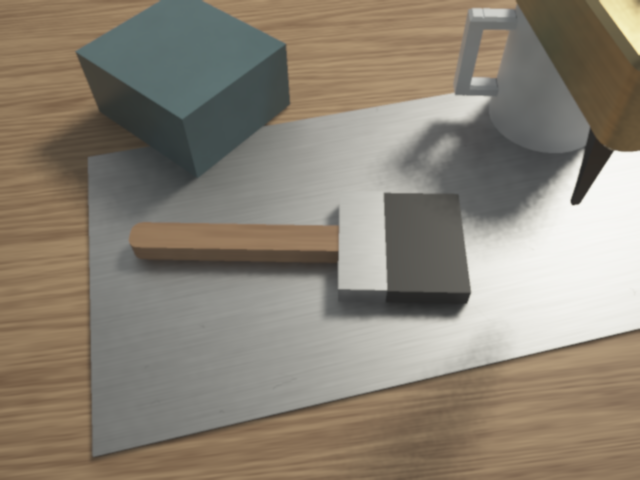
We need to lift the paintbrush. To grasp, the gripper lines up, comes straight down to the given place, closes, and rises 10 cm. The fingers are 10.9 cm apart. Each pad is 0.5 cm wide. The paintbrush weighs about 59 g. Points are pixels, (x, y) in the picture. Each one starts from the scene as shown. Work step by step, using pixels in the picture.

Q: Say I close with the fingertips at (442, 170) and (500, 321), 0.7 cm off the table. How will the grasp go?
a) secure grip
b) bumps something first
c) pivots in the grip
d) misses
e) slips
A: Way in: clear.
The fingers overlap it by 0.5 cm from their tips.
They meet a corner or a slope.
That's too steep for friction to hold.
Answer: e

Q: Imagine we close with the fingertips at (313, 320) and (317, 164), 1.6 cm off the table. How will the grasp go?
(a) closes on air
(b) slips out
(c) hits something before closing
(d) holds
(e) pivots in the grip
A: Way in: clear.
Between the pads: nothing. They close 0.4 cm short of it.
Answer: a

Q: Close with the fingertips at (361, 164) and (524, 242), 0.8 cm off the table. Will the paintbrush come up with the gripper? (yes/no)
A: Way in: clear.
The fingers overlap it by 0.4 cm from their tips.
They meet a corner or a slope.
That's too steep for friction to hold.
Answer: no

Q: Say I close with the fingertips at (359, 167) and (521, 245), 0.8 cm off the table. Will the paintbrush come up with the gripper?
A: Way in: clear.
The fingers overlap it by 0.4 cm from their tips.
They meet a corner or a slope.
That's too steep for friction to hold.
Answer: No.

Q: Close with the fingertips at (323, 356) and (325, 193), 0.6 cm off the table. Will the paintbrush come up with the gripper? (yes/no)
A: Way in: clear.
The fingers overlap it by 0.6 cm from their tips.
Width at the pads: 1.7 cm
Once gripped, the pads press on it about 5° from head-on.
Weight: about 59 g
Center of mass: (343, 244), 1.1 cm horizontally from the middle of where it's gripped
The pads can hold that.
Answer: yes

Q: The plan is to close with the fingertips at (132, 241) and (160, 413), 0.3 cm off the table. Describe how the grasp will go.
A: Way in: a finger hits the paintbrush at (131, 231).
Answer: A finger hits the paintbrush on the way in.

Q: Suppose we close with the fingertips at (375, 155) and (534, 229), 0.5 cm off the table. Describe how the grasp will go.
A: Way in: clear.
Between the pads: nothing. They close 0.3 cm to the side of it.
Answer: The fingers miss it, and close on air.

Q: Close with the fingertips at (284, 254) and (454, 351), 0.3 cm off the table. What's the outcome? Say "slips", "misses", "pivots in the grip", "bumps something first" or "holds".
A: Way in: a finger hits the paintbrush at (281, 249).
Answer: bumps something first
